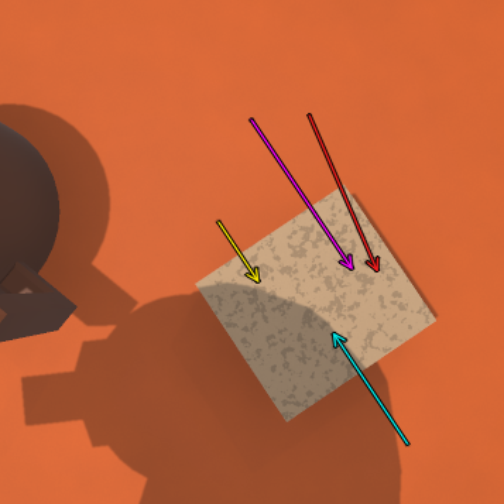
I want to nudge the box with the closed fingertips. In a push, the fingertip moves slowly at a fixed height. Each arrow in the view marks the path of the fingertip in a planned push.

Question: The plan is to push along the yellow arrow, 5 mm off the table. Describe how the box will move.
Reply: It slides, and turns counterclockwise by about 15° (seen from above).
